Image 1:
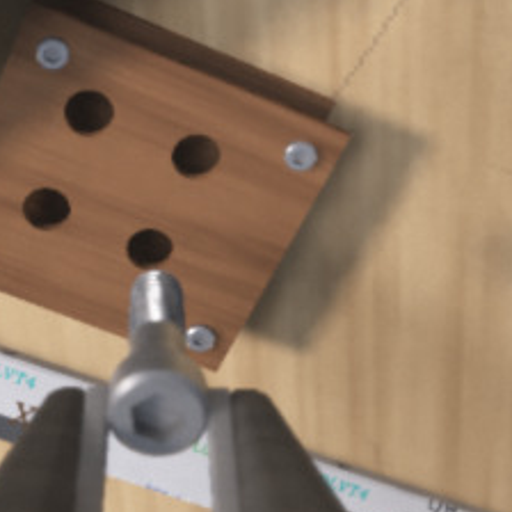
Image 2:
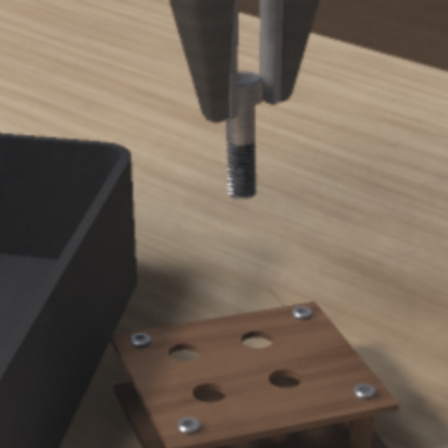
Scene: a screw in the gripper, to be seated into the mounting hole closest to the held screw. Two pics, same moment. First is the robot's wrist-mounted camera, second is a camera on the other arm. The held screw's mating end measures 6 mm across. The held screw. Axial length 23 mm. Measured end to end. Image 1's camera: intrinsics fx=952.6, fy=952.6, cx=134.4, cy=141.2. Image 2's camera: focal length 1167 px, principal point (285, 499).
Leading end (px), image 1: (156, 292)
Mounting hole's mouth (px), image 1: (196, 157)
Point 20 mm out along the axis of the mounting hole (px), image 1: (201, 221)
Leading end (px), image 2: (242, 194)
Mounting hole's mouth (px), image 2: (257, 339)
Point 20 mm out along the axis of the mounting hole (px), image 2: (259, 258)
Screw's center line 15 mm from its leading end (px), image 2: (240, 119)
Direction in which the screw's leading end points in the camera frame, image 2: [0.00, 0.81, 0.59]
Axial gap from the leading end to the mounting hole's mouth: 36 mm
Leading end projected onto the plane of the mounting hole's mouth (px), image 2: (240, 349)
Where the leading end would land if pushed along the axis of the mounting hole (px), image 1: (157, 159)
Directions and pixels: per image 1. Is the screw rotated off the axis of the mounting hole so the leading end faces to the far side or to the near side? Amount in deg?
3° to the far side
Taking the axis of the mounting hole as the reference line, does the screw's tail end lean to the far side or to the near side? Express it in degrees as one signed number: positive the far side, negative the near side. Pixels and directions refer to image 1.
-3
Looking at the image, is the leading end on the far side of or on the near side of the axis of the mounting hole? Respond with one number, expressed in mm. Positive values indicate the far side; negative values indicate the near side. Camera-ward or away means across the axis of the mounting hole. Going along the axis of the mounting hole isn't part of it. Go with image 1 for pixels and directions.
0
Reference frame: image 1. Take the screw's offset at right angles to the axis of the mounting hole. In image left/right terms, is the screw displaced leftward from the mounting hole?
Yes
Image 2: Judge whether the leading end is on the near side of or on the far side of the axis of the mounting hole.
Near side
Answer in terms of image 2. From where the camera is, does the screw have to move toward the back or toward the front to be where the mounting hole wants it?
back
